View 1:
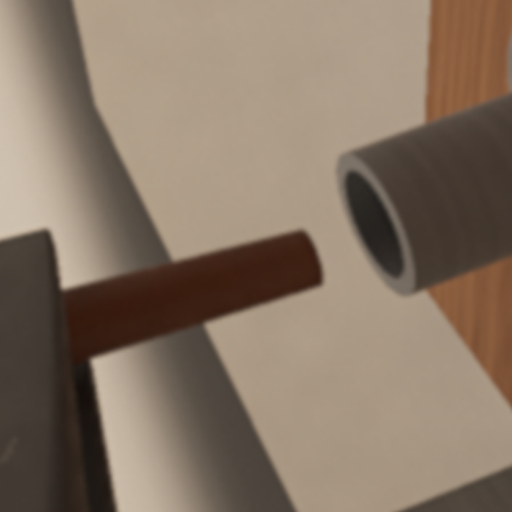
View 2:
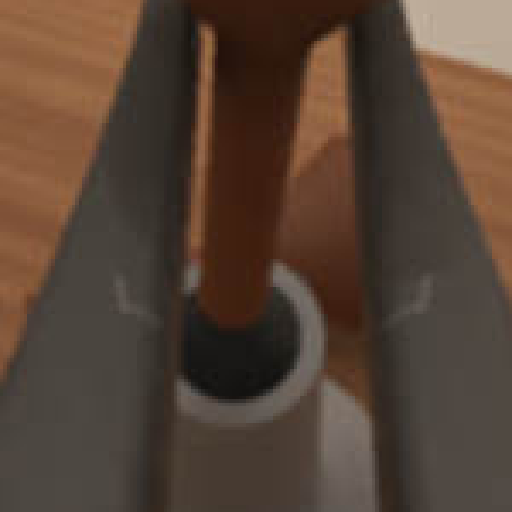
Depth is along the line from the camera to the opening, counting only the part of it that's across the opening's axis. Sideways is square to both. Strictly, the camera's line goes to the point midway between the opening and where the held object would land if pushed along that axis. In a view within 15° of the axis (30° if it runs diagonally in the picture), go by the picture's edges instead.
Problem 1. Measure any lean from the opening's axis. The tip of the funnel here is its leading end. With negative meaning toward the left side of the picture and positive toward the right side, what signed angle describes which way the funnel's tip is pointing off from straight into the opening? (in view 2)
-5.0°

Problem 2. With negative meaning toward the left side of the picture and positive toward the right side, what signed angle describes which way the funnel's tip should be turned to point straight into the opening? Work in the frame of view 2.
+5.0°

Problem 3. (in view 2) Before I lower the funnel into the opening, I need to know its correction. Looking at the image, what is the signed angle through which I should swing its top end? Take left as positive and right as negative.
5.0°

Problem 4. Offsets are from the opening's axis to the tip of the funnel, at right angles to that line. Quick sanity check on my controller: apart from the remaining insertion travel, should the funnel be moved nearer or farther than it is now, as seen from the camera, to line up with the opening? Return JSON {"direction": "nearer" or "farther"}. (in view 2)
{"direction": "farther"}
